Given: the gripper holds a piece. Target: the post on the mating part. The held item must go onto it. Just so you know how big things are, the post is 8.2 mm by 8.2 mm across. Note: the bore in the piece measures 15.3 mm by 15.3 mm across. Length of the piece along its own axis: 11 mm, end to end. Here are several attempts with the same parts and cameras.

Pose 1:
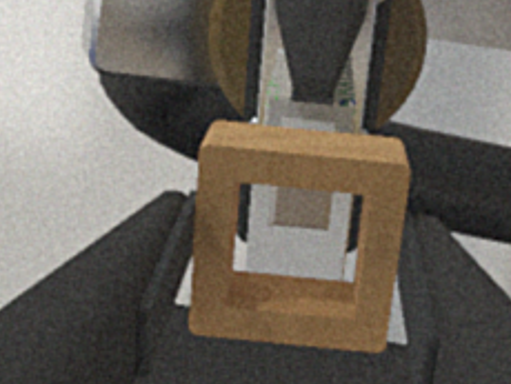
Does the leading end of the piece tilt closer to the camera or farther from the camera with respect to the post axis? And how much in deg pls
0.0 degrees
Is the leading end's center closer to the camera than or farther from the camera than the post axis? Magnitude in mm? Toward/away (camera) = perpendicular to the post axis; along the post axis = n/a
0.0 mm
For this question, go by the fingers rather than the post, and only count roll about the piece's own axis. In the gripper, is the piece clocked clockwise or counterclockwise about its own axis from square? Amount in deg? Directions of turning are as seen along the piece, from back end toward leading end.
0.0 degrees
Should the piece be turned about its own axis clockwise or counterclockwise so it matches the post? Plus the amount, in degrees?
0.0 degrees

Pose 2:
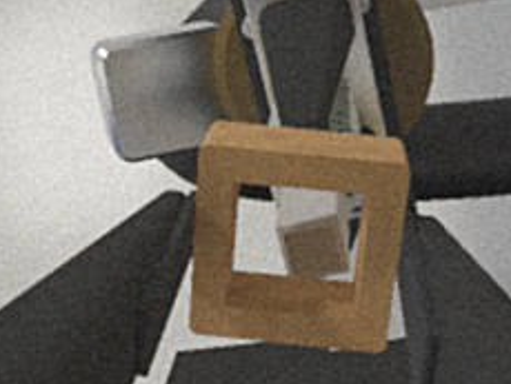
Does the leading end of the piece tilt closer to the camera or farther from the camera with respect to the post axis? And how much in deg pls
0.0 degrees
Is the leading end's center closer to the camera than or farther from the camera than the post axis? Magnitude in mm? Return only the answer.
5.5 mm closer
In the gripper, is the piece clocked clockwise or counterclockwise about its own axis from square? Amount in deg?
0.0 degrees
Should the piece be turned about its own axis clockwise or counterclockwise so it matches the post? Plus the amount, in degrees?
18.4 degrees counterclockwise

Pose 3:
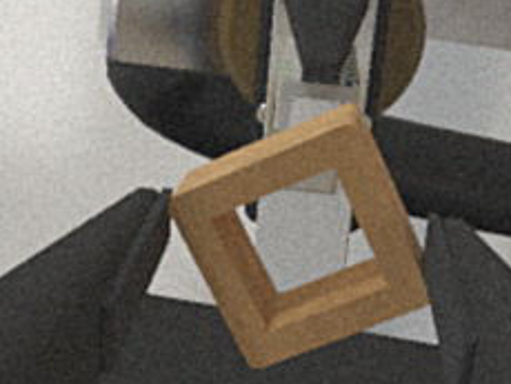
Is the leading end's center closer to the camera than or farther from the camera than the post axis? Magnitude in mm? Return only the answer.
0.0 mm
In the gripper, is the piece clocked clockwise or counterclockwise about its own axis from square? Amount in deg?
30.2 degrees counterclockwise
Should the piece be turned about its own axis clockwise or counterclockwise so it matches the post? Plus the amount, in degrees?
30.2 degrees clockwise

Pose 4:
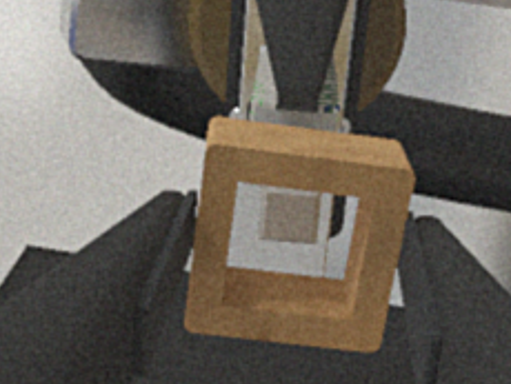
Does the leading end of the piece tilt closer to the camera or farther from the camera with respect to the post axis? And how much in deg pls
0.8 degrees farther
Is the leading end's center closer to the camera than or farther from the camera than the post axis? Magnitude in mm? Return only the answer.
3.7 mm closer
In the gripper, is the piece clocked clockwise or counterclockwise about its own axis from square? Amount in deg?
3.4 degrees clockwise
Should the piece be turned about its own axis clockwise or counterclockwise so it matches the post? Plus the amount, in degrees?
3.4 degrees counterclockwise

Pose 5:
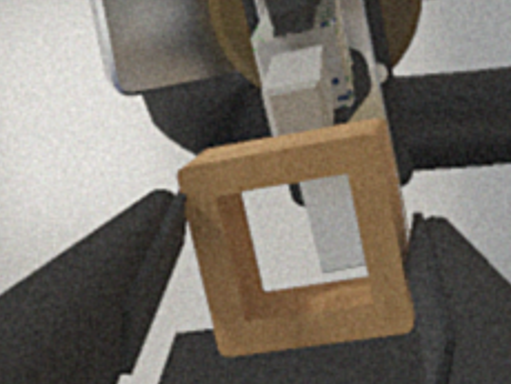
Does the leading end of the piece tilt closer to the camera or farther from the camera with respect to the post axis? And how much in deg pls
4.0 degrees farther
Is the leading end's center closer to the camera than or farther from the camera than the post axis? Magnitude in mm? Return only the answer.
9.7 mm farther
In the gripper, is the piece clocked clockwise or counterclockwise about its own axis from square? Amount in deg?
17.6 degrees counterclockwise
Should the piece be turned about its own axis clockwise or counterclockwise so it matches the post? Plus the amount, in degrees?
0.6 degrees counterclockwise

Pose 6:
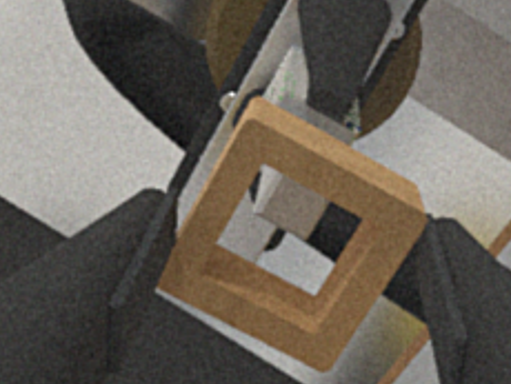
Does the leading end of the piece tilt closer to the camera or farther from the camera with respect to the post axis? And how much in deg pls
0.0 degrees
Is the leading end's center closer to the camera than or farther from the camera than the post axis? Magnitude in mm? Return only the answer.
1.6 mm closer
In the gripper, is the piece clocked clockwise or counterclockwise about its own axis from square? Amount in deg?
24.2 degrees clockwise
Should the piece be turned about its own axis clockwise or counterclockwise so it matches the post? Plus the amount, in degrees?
0.0 degrees

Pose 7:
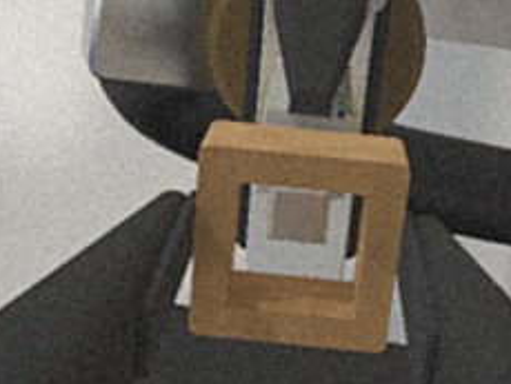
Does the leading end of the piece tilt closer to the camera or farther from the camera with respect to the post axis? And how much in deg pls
0.2 degrees closer
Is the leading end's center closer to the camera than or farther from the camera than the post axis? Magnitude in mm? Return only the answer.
2.0 mm closer
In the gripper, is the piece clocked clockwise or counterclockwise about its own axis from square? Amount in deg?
0.0 degrees
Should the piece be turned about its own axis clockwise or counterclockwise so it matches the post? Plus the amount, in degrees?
0.0 degrees

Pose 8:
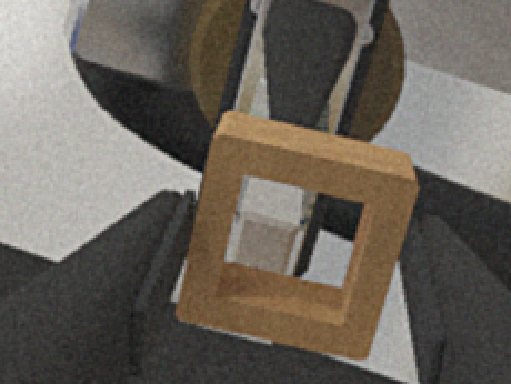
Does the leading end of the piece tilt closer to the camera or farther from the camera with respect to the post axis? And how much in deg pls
0.0 degrees
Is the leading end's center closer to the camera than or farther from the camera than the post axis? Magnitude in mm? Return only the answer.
7.7 mm closer
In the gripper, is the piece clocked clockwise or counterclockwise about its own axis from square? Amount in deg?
8.0 degrees clockwise
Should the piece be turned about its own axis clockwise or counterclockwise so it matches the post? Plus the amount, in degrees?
2.1 degrees clockwise
